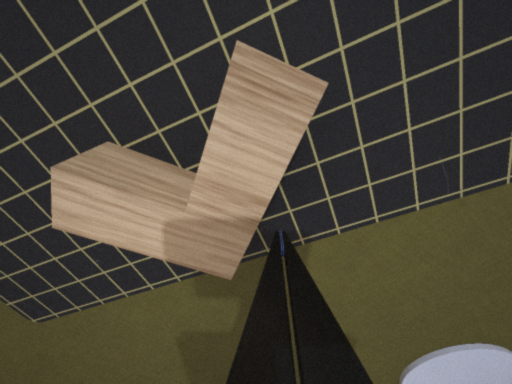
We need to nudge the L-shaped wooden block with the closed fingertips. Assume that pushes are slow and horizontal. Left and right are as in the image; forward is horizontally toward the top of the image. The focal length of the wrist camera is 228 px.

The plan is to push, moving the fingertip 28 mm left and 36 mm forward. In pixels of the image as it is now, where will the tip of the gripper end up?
(222, 171)

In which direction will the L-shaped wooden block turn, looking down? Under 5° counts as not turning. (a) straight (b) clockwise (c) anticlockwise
c

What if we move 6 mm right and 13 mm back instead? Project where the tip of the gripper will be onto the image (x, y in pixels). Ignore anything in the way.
(289, 253)

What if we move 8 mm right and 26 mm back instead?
(292, 270)
